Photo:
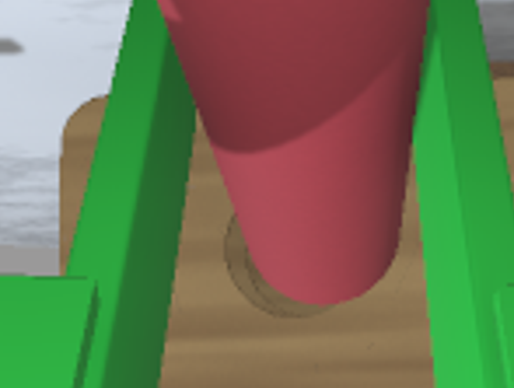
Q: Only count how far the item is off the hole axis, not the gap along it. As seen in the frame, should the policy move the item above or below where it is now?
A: Below

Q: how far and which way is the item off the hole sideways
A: 5.3 mm right

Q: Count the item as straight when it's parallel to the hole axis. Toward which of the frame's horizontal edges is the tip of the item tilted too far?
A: Toward the bottom edge

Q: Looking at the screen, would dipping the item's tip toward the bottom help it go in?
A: No

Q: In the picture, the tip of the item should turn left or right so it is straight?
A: right

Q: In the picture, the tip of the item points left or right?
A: left
